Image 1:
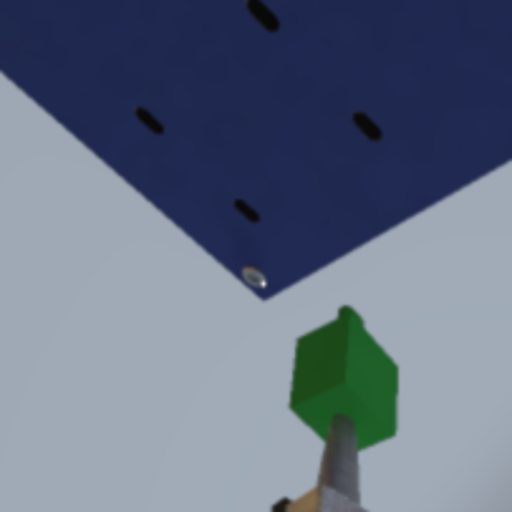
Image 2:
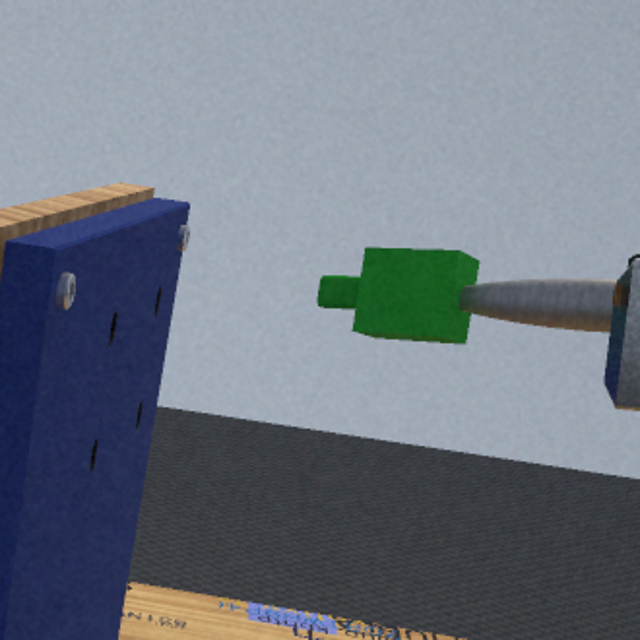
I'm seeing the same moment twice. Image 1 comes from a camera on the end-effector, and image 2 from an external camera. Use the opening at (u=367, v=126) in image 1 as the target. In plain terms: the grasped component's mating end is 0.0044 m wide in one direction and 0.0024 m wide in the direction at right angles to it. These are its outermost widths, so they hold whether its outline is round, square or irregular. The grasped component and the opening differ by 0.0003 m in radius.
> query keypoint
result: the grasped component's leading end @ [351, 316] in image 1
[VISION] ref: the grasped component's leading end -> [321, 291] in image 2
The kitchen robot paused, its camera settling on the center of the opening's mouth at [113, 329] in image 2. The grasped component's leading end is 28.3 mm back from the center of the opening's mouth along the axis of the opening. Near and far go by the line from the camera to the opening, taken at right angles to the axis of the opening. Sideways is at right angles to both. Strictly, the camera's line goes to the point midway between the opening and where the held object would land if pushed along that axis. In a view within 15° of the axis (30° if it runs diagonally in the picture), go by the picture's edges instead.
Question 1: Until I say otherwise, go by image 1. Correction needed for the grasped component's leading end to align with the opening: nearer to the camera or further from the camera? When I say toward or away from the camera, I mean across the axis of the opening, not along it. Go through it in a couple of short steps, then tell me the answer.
Image 1: tip at [351, 316], opening at [367, 126]
Image 2: tip at [321, 291], opening at [113, 329]
Let g be the gap along the axis, d the offset away from image 1's camera, and s the offset to the right in image 1
s ≈ 9.9 mm
In image 1 it looks 21.5 mm out along the axis: 0.71 g + 0.7 d - 0.03 s = 21.5
In image 2 it looks 27.1 mm out along the axis: 0.98 g + 0.17 d - 0.1 s = 27.1
Solving: g = 28.2 mm, d = 2.5 mm
Answer: nearer
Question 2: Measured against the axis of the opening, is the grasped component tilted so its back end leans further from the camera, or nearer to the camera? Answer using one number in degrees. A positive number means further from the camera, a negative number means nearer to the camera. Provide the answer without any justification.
-15
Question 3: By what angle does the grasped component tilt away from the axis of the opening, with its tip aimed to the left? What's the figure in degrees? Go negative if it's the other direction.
14
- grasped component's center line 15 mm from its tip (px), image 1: [345, 396]
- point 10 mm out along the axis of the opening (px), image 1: [341, 173]
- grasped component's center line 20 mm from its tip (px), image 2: [467, 298]
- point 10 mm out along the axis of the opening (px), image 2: [180, 340]
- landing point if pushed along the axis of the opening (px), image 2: [121, 260]
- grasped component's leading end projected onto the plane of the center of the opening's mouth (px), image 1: [421, 176]
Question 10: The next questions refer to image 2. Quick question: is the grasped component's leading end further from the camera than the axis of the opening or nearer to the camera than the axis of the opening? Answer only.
nearer
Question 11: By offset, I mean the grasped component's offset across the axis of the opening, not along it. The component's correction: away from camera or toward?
Away from the camera.
